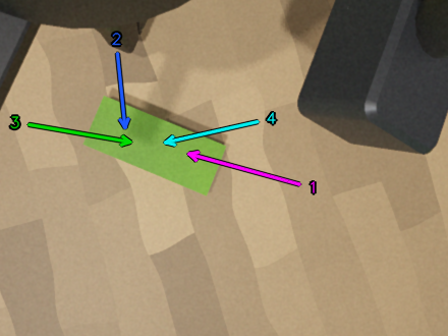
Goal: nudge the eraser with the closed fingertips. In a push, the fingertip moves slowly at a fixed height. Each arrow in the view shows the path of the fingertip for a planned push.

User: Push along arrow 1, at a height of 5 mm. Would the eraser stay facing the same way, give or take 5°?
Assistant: Yes.
